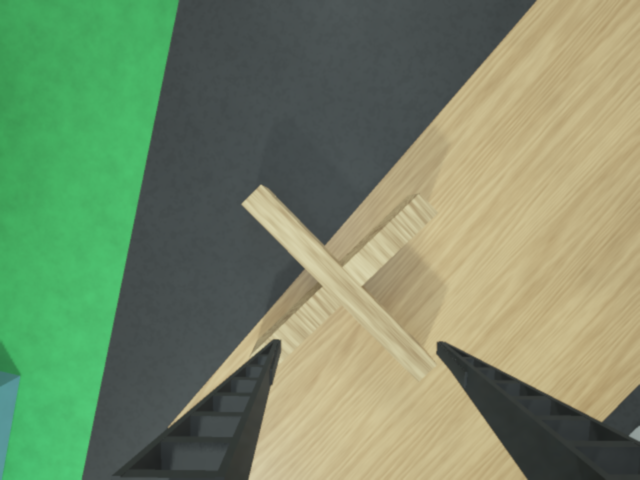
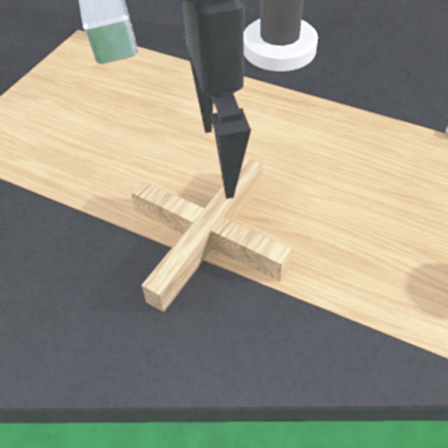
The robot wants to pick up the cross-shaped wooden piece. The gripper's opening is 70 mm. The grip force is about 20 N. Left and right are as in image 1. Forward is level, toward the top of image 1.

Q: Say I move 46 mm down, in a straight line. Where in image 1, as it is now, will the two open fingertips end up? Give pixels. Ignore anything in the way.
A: [290, 312] and [406, 314]

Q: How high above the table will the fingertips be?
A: 44 mm

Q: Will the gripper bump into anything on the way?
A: No.
